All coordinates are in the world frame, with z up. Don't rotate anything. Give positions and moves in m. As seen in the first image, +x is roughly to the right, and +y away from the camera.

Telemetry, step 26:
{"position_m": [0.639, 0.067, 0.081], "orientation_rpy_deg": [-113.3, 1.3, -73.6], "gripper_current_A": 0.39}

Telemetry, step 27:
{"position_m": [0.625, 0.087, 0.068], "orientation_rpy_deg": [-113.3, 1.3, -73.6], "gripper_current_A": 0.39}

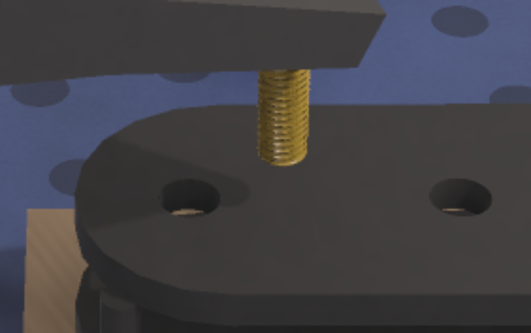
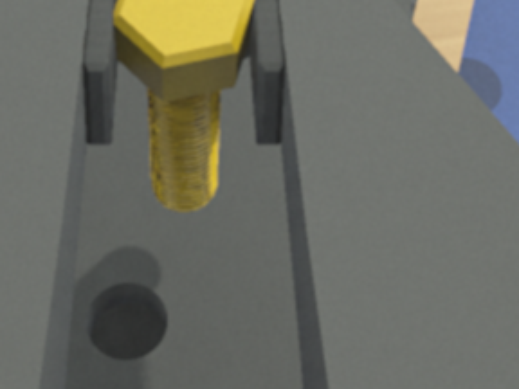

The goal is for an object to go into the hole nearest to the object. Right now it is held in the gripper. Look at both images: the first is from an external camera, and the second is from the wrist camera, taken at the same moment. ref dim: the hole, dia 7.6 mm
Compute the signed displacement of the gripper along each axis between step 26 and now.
[-0.014, 0.020, -0.013]
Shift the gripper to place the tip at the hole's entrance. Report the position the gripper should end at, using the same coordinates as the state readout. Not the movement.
[0.614, 0.090, 0.059]
